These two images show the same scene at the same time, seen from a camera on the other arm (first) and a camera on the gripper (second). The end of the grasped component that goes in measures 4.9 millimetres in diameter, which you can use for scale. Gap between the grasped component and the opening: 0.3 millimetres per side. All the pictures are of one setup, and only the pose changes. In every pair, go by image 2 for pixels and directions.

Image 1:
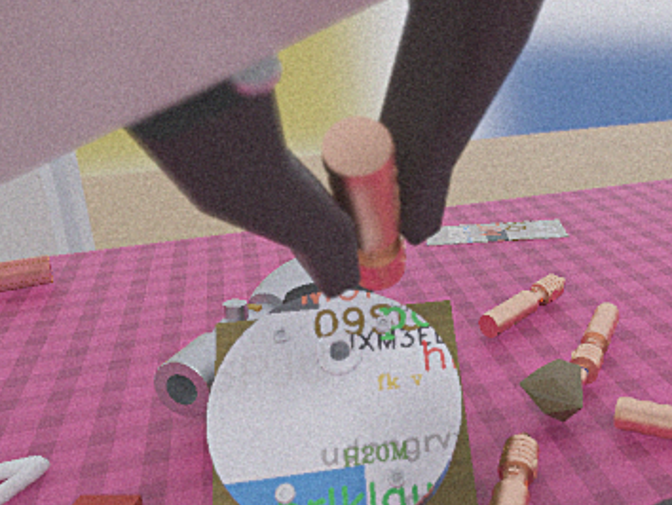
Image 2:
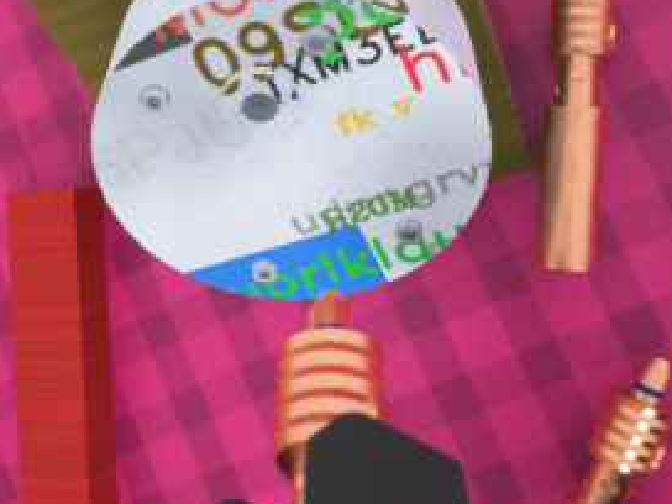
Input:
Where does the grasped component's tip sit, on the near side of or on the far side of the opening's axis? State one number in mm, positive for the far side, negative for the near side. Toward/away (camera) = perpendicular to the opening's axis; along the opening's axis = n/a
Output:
-6

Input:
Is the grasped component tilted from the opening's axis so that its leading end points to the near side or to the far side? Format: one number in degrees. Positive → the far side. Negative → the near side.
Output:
-5

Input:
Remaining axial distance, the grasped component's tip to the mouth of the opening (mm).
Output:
42 mm

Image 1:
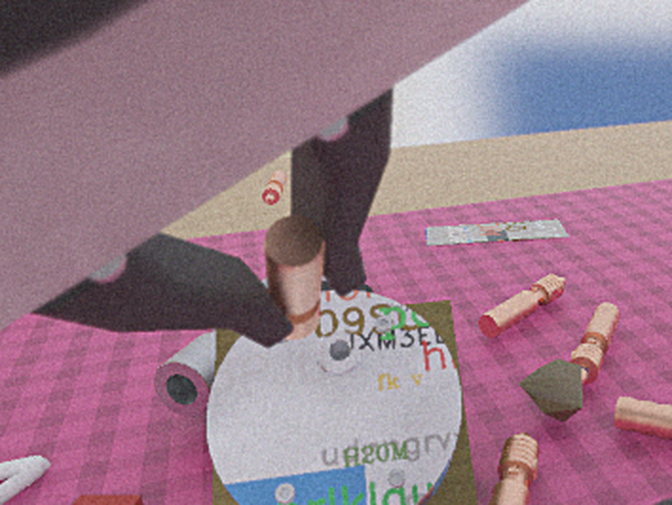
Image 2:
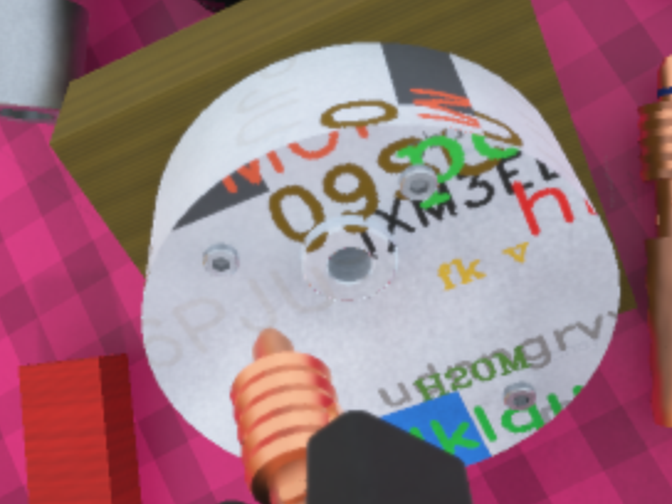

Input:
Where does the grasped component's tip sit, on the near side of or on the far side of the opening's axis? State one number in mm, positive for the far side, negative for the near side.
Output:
0

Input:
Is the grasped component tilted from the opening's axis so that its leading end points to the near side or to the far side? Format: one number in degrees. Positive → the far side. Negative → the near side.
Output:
-4

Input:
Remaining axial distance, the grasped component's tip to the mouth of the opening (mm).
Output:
11 mm

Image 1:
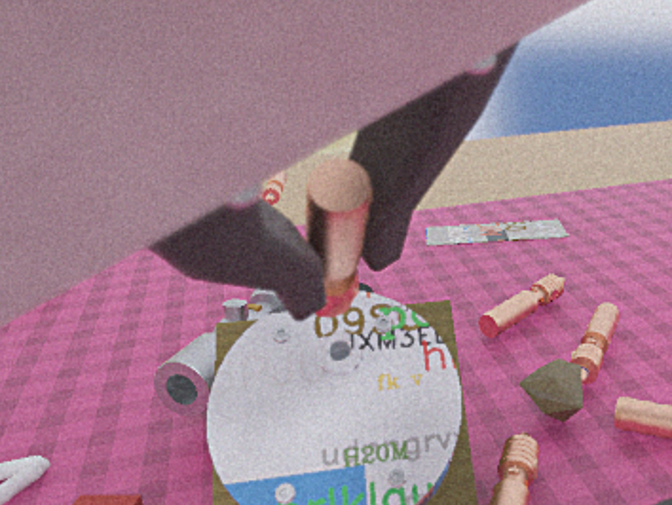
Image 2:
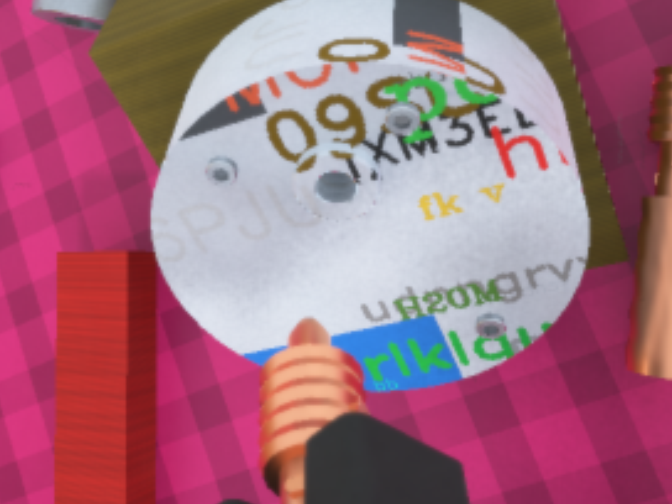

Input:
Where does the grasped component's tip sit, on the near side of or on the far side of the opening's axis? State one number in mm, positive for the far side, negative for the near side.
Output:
-1

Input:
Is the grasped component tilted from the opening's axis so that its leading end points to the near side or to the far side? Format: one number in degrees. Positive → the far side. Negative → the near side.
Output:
1

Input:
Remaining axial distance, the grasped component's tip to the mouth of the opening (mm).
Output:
27 mm

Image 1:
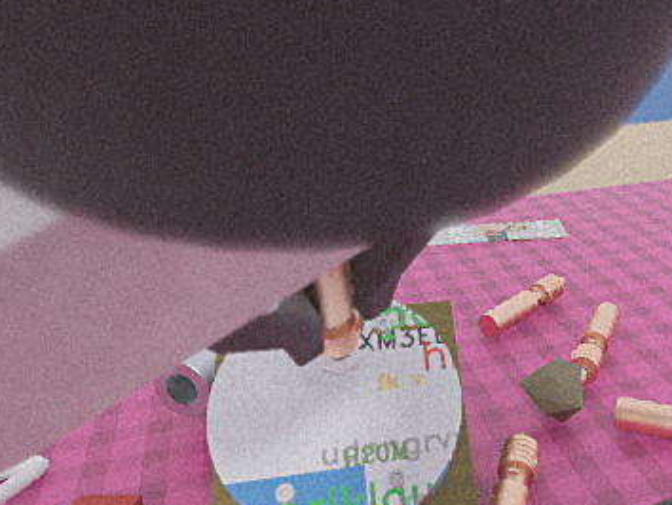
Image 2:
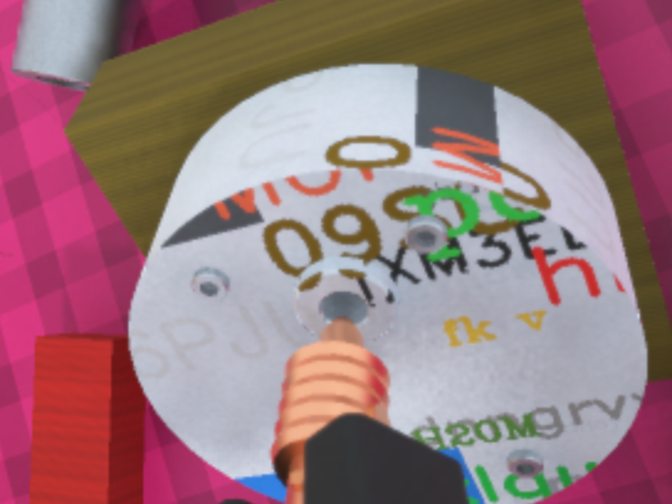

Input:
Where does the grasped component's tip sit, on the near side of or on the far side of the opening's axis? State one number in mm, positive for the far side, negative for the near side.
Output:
0

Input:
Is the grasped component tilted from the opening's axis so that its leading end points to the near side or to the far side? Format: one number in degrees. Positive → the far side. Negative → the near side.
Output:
0

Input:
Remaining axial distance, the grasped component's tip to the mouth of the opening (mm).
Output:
2 mm
